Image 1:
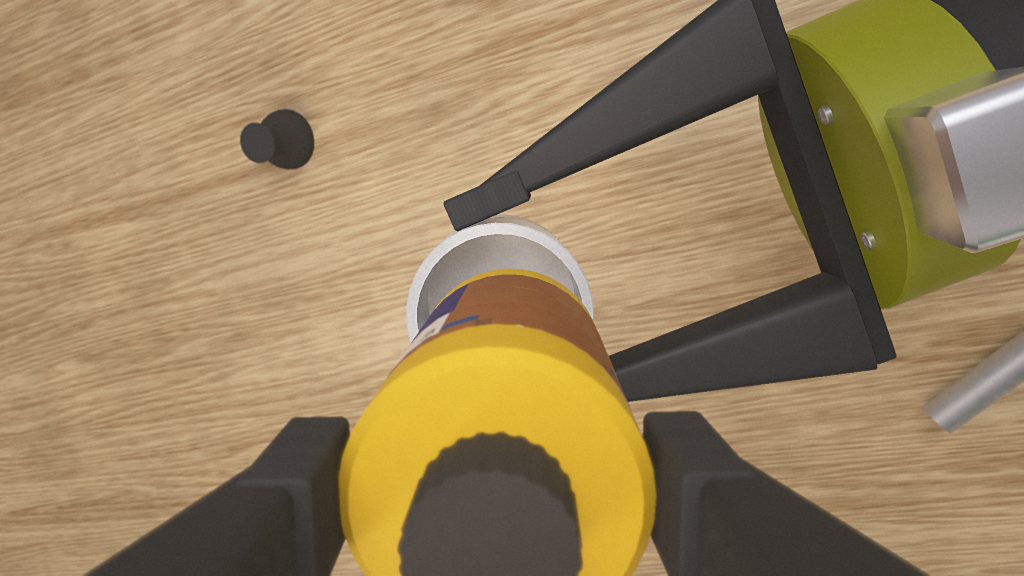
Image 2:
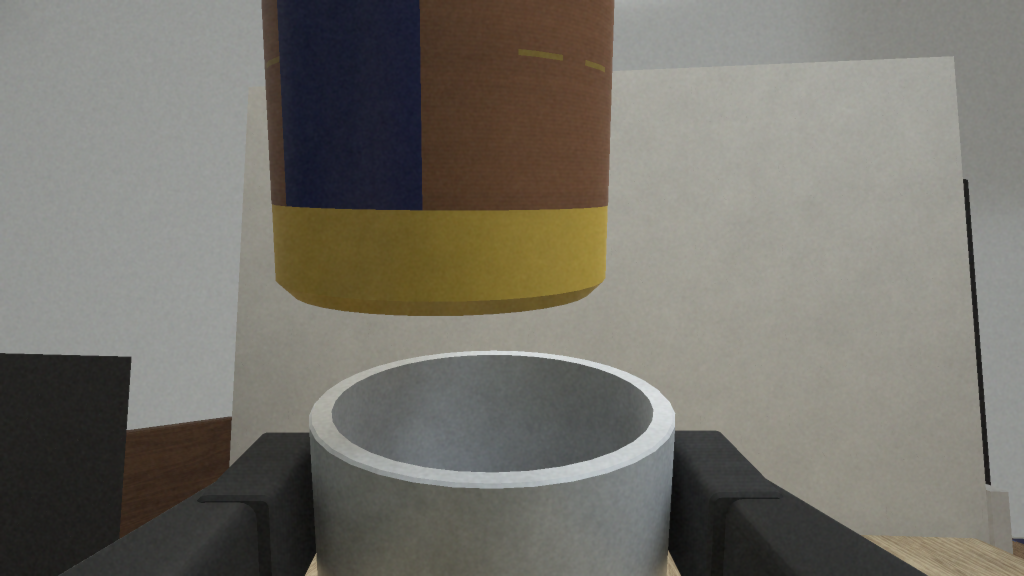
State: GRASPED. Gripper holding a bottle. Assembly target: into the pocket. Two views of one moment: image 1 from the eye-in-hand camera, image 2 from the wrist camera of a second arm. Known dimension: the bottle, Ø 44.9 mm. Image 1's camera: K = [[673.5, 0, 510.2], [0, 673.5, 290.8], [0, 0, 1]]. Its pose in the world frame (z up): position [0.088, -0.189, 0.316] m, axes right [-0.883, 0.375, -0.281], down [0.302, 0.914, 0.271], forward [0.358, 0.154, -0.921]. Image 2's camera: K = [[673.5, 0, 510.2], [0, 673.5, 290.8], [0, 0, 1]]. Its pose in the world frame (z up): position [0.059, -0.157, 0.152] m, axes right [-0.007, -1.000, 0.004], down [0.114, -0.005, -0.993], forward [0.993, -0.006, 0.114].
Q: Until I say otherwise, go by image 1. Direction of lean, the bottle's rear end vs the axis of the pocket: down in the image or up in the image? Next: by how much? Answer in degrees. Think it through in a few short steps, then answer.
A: Leading end at (511, 355)
50 mm back along its center line: (503, 429)
If it were straight, that would be at (512, 427)
The difference has a component of 3.0 px down in the image
At about 5.3 px/mm, that's 3.0 / 5.3 = 0.6 mm
Its rear end leans asin(0.6 / 50) = 1° that way, so its leading end points up in the image
So: down, 1°
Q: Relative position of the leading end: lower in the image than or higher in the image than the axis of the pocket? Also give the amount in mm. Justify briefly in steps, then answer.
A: Leading end at (511, 355), pocket at (500, 317)
Gap along the axis ≈ 16.9 mm
Pushed straight in, it lands at (510, 339)
Its miss has a component of 22.2 px down in the image
Scale that way ≈ 3.53 px/mm
Offset = 22.2 / 3.53 = 6.3 mm
So: lower, 6.3 mm
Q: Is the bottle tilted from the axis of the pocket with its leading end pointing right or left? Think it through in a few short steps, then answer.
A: Leading end at (511, 355)
50 mm back along its center line: (503, 429)
If it were straight, that would be at (512, 427)
The difference has a component of 9.2 px left
At about 5.56 px/mm, that's 9.2 / 5.56 = 1.7 mm
Its rear end leans asin(1.7 / 50) = 2° that way, so its leading end points right
So: right
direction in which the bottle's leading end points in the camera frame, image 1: [0.03, -0.18, 0.98]
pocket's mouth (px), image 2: (493, 400)
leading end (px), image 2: (444, 287)
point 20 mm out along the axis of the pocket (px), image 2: (493, 265)
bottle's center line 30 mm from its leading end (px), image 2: (442, 66)
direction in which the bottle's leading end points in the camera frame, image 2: [-0.01, 0.99, 0.16]
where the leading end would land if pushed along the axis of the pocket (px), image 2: (446, 400)
